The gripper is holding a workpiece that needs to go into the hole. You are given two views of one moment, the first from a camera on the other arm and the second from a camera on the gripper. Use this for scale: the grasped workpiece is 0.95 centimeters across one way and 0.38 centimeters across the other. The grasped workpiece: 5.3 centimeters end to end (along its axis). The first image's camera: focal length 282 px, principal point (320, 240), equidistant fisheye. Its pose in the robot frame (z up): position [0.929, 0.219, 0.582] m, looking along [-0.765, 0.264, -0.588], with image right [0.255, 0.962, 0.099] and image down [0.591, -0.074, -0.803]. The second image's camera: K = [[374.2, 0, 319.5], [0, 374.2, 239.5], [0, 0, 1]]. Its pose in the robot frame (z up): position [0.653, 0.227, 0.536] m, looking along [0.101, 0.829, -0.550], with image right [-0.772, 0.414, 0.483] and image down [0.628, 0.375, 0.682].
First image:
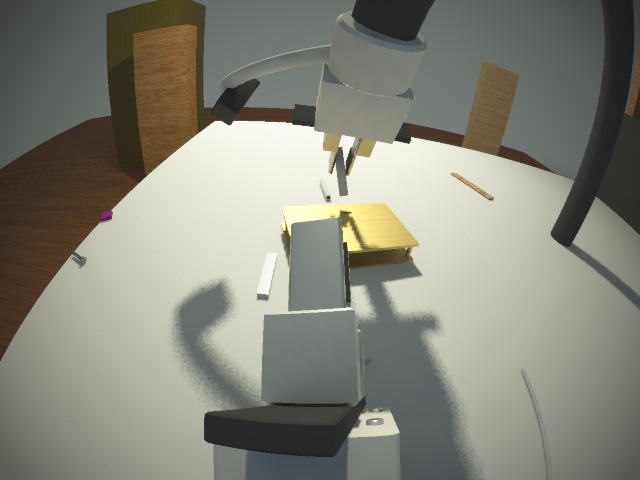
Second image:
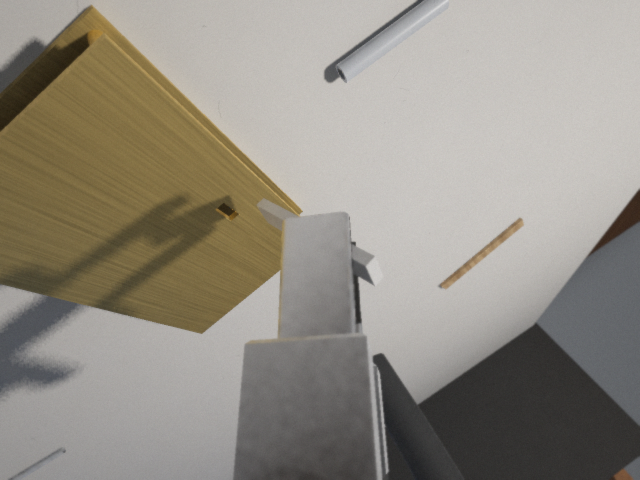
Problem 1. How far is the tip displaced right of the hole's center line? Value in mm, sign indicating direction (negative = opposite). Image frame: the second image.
+12.7

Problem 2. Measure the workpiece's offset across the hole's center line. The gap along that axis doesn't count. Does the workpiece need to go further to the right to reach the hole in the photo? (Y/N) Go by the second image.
N

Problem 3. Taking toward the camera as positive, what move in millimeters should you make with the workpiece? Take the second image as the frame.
-5.0 mm

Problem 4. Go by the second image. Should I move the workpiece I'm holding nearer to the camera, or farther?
I should move it farther.

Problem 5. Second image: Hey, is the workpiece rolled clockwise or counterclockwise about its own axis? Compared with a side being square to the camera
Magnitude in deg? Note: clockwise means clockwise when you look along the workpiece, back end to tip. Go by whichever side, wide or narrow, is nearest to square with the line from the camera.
22° clockwise

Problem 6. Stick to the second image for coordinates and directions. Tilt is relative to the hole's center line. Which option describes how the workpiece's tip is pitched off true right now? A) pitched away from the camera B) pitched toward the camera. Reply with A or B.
A

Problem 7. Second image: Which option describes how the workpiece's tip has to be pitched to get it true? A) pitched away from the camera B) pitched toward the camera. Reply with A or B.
B

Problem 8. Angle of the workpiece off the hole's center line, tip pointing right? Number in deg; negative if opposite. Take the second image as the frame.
-17

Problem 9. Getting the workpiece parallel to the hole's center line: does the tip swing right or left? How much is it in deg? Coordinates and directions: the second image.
17° right

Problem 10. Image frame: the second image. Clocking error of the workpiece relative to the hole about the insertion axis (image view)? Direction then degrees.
CW 14 deg

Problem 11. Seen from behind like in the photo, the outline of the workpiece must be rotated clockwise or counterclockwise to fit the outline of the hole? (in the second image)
counterclockwise

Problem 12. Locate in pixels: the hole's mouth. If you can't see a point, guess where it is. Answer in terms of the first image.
(347, 212)

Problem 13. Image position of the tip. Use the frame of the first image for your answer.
(343, 195)

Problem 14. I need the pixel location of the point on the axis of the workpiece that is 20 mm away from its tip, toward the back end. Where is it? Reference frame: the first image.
(341, 177)

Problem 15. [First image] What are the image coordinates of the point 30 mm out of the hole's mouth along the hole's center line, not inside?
(351, 187)

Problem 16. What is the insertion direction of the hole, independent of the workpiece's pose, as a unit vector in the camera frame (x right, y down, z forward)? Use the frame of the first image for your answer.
[-0.10, 0.80, 0.59]

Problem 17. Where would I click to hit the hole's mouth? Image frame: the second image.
(227, 212)

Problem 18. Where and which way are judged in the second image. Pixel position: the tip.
(265, 210)

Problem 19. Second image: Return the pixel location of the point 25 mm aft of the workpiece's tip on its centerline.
(309, 234)

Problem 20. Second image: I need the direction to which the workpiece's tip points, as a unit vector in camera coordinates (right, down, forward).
[-0.65, -0.36, 0.67]

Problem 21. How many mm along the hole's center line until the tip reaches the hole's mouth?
13.4 mm

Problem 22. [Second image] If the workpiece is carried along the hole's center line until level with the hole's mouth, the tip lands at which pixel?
(251, 188)

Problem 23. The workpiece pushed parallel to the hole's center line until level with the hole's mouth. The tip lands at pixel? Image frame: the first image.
(342, 206)
